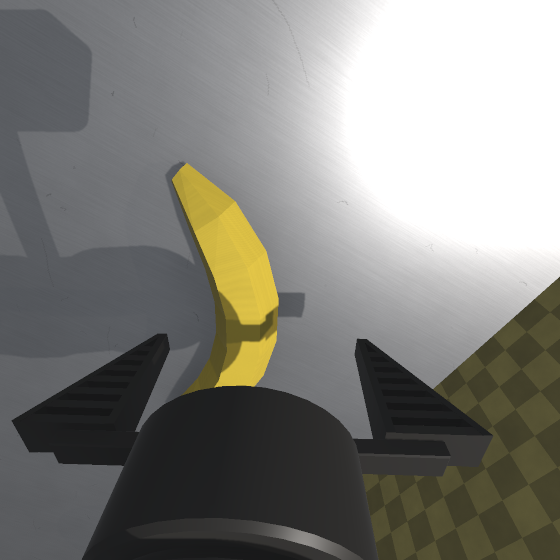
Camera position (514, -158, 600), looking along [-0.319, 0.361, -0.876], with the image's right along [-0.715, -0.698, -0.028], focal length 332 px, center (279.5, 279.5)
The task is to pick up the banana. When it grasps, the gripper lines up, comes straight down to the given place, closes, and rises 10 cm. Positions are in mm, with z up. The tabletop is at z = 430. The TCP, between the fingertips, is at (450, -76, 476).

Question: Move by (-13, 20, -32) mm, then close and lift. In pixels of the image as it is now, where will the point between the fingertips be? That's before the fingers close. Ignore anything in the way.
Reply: (258, 339)

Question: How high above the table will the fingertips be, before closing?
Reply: 13 mm

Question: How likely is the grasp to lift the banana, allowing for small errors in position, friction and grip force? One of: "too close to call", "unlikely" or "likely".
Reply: likely

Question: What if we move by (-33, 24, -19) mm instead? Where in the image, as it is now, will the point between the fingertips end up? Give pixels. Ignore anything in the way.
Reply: (277, 377)

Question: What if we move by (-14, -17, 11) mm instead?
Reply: (309, 356)

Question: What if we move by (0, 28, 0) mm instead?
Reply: (224, 373)

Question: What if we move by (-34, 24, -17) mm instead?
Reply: (278, 380)

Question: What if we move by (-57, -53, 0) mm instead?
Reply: (424, 350)

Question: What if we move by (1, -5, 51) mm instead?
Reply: (258, 432)
